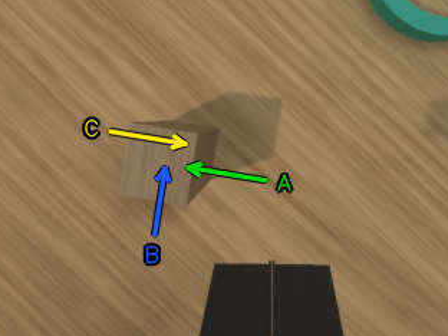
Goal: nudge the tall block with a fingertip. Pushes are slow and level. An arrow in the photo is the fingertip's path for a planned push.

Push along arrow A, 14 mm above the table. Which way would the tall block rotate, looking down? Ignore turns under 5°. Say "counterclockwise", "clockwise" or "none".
clockwise
